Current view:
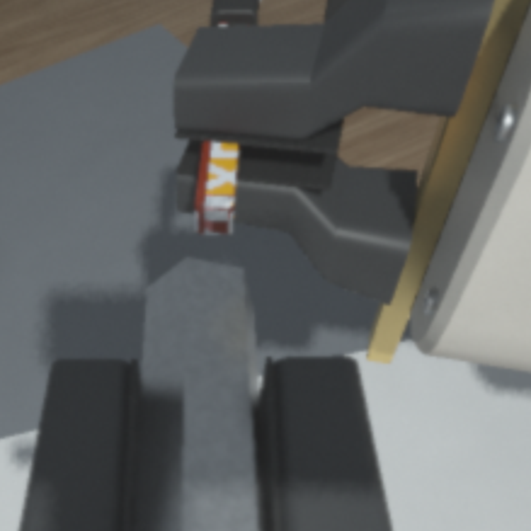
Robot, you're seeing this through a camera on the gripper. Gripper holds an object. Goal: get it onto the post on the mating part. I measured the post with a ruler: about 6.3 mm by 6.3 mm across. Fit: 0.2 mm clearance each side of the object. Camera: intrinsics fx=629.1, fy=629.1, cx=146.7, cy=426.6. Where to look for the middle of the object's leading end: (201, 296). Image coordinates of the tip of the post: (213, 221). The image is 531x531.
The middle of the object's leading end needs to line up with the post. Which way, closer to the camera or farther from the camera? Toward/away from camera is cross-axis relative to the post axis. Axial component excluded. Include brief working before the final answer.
Leading end at (201, 296), post at (213, 221)
Gap along the axis ≈ 22.5 mm
Pushed straight on, it lands at (212, 196)
Its miss has a component of 24.5 px closer to the camera
Scale that way ≈ 5.13 px/mm
Offset = 24.5 / 5.13 = 4.8 mm
Final answer: Farther
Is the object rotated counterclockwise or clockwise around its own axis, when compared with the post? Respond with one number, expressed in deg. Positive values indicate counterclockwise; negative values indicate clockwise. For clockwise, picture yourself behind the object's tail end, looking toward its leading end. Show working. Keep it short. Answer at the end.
Across its leading end, its midline runs from (155, 305) to (248, 287)
Matched to the post, that would run from (153, 297) to (249, 295)
So it's rolled about 14° counterclockwise
Final answer: 14
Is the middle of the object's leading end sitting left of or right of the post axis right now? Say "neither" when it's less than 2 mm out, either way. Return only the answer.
neither
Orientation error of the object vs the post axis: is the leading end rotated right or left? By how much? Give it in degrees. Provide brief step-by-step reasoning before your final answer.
Leading end at (201, 296)
30 mm back along its center line: (201, 484)
If it were straight, that would be at (180, 482)
The difference has a component of 20.8 px right
At about 8.68 px/mm, that's 20.8 / 8.68 = 2.4 mm
Its tail end leans asin(2.4 / 30) = 5° that way, so its leading end points left
Final answer: 5° left
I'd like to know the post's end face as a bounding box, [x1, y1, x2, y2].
[197, 207, 230, 234]
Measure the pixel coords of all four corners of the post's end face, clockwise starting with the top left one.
(197, 207), (230, 208), (228, 234), (197, 233)
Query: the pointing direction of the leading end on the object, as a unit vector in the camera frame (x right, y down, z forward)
[0.05, -0.83, 0.55]
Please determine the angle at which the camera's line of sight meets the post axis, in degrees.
38
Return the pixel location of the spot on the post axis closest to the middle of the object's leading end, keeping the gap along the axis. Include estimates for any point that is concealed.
(203, 320)
